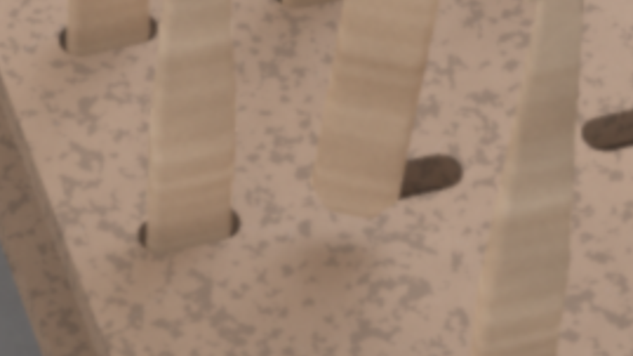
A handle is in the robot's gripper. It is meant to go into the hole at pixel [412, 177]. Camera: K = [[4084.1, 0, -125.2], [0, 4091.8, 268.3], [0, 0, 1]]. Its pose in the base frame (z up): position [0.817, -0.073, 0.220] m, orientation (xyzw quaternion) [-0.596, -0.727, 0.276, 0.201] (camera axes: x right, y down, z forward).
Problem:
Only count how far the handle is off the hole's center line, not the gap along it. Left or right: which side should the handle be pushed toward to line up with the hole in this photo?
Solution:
right

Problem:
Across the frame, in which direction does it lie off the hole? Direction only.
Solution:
left

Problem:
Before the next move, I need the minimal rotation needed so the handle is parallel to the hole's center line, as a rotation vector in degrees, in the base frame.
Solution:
[4, 5, 0]

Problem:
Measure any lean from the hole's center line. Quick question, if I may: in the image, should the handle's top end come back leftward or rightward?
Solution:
It should come back 5° leftward.

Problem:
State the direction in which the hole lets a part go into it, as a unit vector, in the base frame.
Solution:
[0.00, 0.00, -1.00]

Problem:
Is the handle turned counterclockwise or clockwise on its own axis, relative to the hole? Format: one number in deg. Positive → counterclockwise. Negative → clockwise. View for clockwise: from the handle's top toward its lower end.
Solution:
-28

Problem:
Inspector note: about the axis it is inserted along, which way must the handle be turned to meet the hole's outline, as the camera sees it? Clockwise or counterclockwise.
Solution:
counterclockwise

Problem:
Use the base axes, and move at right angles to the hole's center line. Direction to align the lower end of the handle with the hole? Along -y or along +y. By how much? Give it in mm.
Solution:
7.7 mm +y

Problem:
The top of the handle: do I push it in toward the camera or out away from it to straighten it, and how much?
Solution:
In toward the camera, 4 degrees

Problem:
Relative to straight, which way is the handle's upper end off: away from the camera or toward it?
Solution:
Its upper end is off away from the camera.

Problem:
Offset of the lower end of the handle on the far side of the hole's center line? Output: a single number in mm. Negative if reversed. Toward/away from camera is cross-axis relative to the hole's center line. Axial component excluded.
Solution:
-12.4

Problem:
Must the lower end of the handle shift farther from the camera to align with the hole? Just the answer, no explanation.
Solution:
Yes
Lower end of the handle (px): [350, 208]
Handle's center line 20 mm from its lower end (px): [370, 110]
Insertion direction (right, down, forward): [0.04, 0.64, 0.77]
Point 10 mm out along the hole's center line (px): [416, 133]
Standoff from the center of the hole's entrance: 6.2 mm
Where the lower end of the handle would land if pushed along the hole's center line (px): [348, 236]
